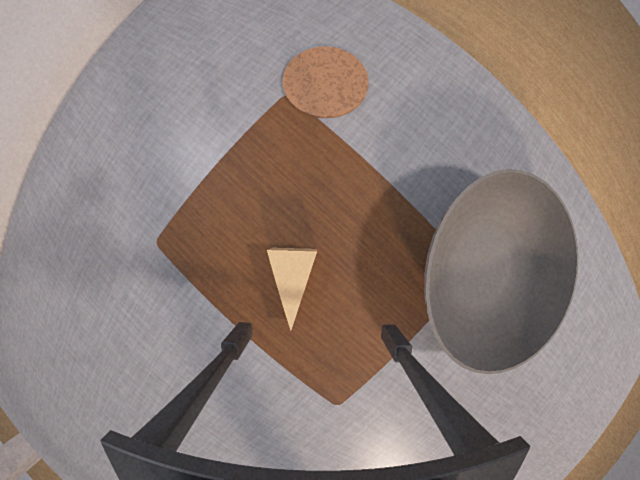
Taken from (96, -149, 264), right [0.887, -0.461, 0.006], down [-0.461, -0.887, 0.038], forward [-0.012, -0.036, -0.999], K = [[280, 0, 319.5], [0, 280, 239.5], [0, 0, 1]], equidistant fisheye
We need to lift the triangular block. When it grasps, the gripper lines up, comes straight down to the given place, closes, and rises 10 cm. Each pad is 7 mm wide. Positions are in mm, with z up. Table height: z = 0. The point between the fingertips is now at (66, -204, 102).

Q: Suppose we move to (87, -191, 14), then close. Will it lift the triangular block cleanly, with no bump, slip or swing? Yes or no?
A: No

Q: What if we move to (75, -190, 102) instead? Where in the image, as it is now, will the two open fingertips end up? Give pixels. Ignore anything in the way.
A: (253, 304) and (384, 306)

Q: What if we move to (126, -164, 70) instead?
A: (309, 227) and (420, 230)

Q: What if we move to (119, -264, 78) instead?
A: (365, 355) and (462, 347)

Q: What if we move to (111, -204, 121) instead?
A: (317, 307) and (456, 304)
